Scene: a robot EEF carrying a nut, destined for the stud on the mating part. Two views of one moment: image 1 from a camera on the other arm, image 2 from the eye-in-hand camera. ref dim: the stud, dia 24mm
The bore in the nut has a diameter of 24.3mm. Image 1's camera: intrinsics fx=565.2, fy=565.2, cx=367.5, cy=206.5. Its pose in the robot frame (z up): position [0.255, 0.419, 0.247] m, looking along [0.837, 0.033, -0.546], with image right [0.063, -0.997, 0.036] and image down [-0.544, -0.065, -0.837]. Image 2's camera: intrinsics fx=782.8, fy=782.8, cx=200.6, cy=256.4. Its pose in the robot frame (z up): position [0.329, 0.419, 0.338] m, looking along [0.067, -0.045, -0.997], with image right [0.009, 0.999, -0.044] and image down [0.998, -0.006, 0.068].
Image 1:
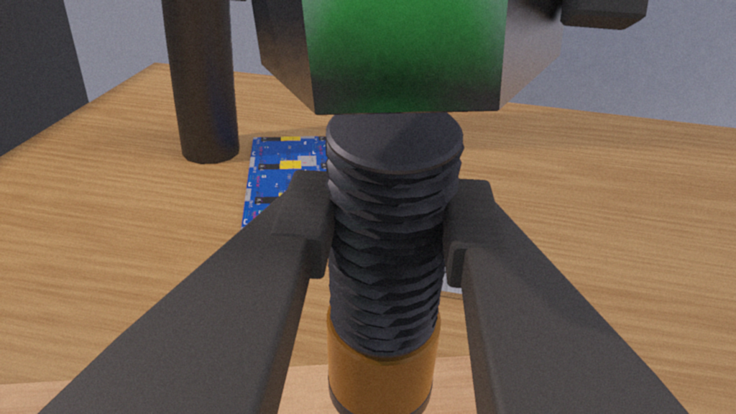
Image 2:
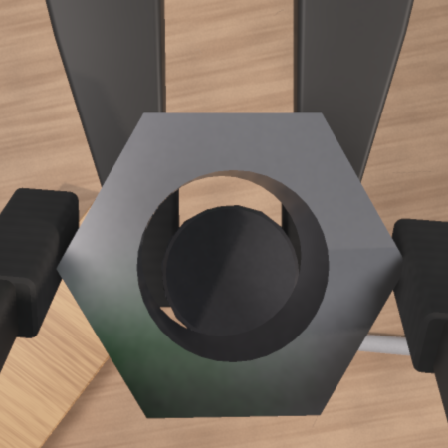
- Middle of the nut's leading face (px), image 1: [407, 61]
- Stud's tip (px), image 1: [394, 127]
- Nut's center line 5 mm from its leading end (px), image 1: [406, 28]
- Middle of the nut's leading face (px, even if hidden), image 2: [221, 256]
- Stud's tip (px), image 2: [230, 273]
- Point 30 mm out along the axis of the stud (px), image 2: [230, 269]
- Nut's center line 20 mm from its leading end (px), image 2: [233, 266]
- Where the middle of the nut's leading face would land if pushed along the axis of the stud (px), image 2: [222, 259]
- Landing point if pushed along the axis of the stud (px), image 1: [402, 135]

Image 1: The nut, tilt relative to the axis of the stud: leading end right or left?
Right

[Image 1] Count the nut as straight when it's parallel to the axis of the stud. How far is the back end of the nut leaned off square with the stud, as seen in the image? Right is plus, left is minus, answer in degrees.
-5°

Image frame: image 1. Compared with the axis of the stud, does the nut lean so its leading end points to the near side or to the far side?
Near side

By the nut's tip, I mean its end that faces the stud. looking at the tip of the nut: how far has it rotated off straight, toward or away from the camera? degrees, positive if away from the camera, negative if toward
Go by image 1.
-6°

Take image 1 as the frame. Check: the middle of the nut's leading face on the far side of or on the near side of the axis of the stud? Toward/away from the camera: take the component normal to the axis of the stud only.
Near side

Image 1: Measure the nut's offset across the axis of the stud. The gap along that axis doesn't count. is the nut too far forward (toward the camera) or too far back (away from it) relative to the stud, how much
too far forward, 2 mm

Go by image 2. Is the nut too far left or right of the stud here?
left
